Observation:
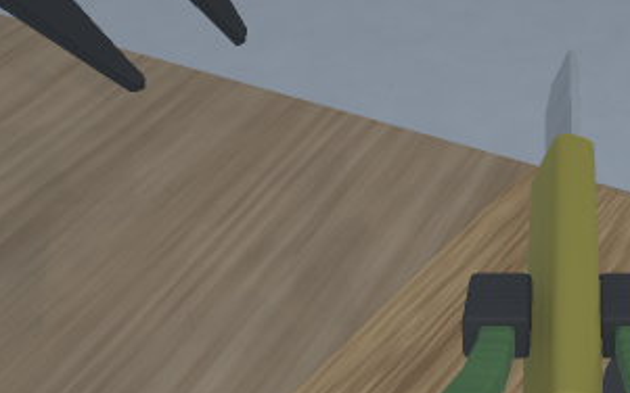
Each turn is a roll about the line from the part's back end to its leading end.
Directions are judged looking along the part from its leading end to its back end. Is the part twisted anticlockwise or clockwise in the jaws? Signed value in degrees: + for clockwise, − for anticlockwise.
-22
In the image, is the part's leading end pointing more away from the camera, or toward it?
Away
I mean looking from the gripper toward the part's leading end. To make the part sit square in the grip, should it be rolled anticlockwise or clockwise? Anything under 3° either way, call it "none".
Anticlockwise
